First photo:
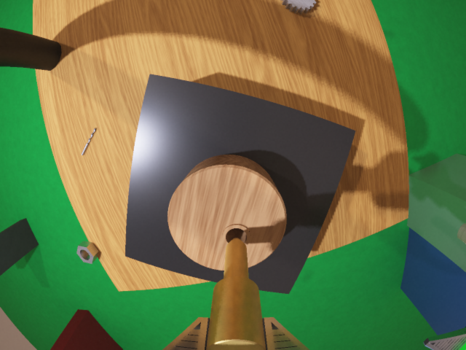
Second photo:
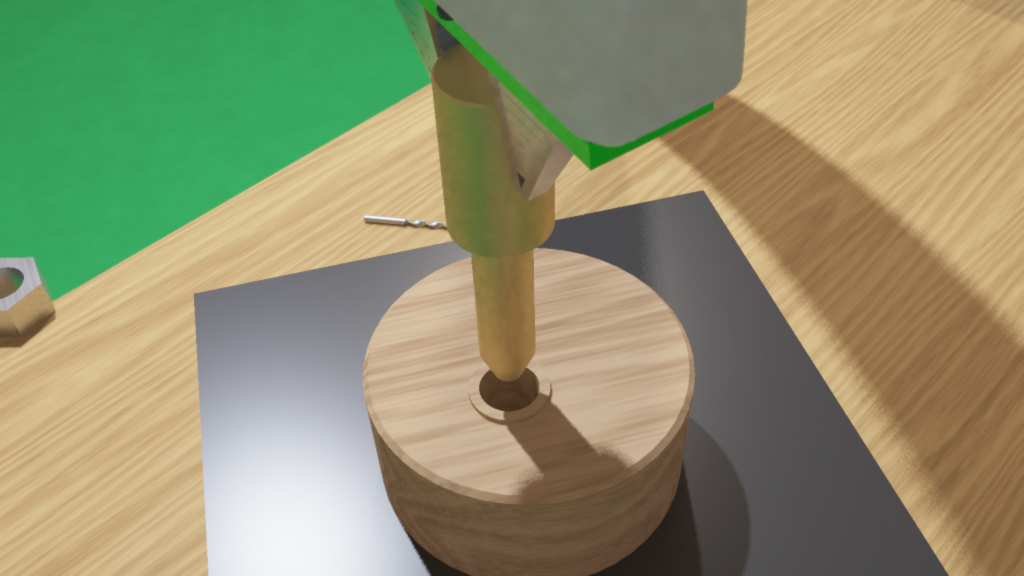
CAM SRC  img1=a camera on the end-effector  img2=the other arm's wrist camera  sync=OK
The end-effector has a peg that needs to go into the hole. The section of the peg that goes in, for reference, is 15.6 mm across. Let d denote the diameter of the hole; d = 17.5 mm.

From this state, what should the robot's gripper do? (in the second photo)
It's lined up and straight, so guide it straight in.
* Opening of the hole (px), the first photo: x=236, y=237
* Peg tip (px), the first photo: x=236, y=242
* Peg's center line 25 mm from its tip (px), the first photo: x=236, y=261
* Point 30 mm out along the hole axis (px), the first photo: x=236, y=259
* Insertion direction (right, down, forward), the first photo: [0.00, -0.24, 0.97]
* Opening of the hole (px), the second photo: x=509, y=386
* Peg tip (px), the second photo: x=508, y=369
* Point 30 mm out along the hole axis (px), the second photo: x=505, y=315
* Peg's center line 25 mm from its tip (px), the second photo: x=505, y=309
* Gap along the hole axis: 7.6 mm
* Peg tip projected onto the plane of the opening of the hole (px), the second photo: x=509, y=386
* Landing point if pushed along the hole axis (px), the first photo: x=236, y=237
